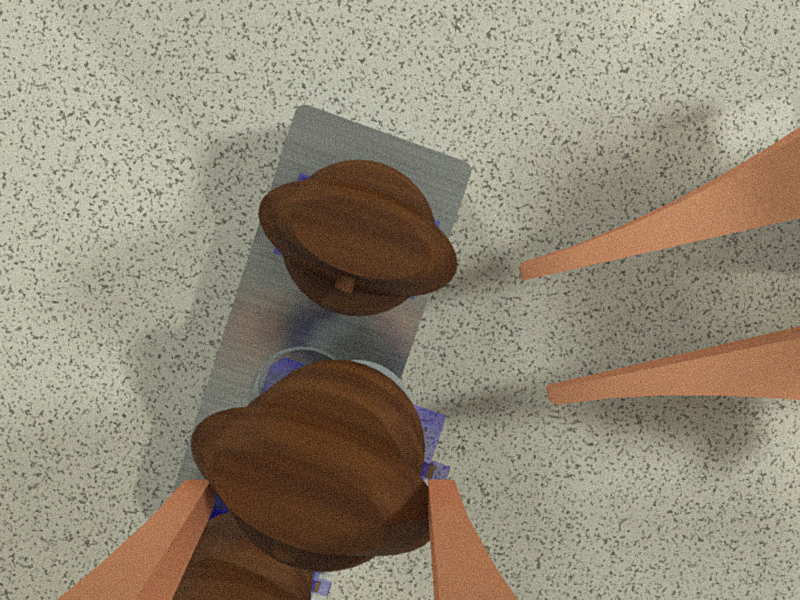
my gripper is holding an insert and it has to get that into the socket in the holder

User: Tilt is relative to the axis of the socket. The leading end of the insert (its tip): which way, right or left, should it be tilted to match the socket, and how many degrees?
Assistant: Left, 11°

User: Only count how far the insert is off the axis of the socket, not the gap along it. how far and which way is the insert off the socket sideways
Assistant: 15.7 mm right

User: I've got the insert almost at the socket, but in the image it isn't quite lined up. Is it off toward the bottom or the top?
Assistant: top
